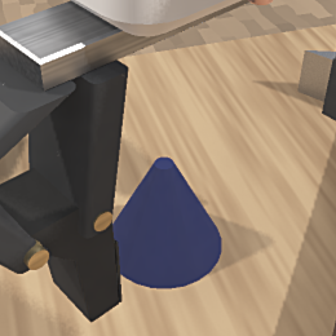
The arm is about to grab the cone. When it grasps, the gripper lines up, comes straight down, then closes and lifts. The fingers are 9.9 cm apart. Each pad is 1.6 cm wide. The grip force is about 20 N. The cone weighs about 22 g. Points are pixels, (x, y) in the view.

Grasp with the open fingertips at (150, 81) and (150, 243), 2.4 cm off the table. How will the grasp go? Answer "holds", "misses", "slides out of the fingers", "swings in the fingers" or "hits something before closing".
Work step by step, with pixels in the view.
Way in: clear.
The fingers overlap it by 1.6 cm from their tips.
Width at the pads: 2.1 cm
Once gripped, the pads press on it about 25° from head-on.
Weight: about 22 g
Center of mass: (163, 220), 0.3 cm horizontally from the middle of where it's gripped
The pads can hold that.
Answer: holds
